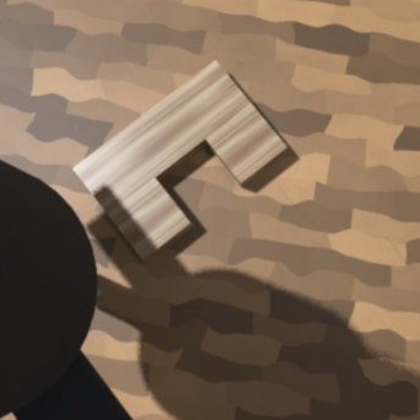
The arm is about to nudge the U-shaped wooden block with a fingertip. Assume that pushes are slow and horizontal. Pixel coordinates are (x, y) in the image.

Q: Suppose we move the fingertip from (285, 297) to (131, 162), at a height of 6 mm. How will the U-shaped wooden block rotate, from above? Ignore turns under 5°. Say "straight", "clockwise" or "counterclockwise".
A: clockwise
